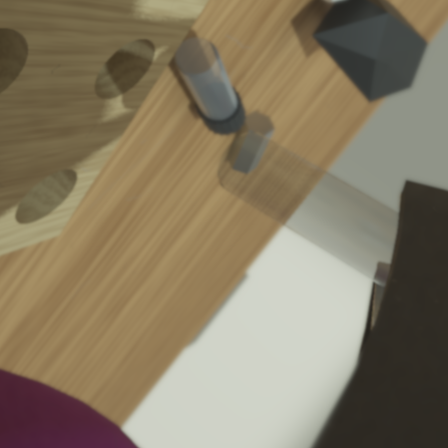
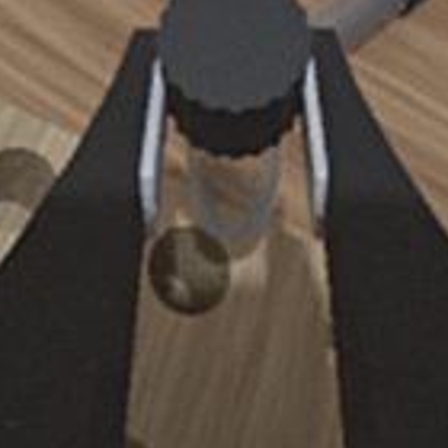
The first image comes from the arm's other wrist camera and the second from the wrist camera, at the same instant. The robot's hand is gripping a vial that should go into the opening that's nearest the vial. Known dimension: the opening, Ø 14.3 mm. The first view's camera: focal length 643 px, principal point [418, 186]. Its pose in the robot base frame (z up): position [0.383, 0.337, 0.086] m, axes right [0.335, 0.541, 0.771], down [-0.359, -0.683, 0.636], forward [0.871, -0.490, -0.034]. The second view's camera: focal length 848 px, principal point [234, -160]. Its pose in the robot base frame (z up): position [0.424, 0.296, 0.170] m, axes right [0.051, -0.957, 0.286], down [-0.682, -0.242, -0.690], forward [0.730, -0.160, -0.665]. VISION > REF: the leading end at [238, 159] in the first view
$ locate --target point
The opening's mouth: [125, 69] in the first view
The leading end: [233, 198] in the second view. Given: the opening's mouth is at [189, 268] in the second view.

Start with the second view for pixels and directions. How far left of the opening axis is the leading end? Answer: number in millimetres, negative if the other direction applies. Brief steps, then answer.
Leading end at [233, 198], opening at [189, 268]
Gap along the axis ≈ 27.3 mm
Pushed straight in, it lands at [186, 265]
Its miss has a component of 2.6 px left
Scale that way ≈ 5.87 px/mm
Offset = 2.6 / 5.87 = 0.4 mm
Final answer: 0.4

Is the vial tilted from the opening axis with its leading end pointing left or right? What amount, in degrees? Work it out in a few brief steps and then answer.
Leading end at [233, 198]
50 mm back along its center line: [233, 43]
If it were straight, that would be at [369, 4]
The difference has a component of 132.3 px left
At about 9.33 px/mm, that's 132.3 / 9.33 = 14.2 mm
Its back end leans asin(14.2 / 50) = 16° that way, so its leading end points right
Final answer: right, 16°

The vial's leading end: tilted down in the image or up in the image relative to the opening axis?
up
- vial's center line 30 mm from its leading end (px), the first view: [370, 237]
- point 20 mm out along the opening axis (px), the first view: [206, 136]
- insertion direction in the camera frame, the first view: [-0.77, -0.64, 0.03]
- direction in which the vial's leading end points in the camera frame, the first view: [-0.84, -0.46, 0.28]
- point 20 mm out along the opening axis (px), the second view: [222, 221]
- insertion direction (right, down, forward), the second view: [-0.29, 0.69, 0.66]
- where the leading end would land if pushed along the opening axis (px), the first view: [128, 67]

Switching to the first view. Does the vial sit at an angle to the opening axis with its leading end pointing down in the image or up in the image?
down

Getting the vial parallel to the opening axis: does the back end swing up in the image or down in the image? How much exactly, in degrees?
down, 8°
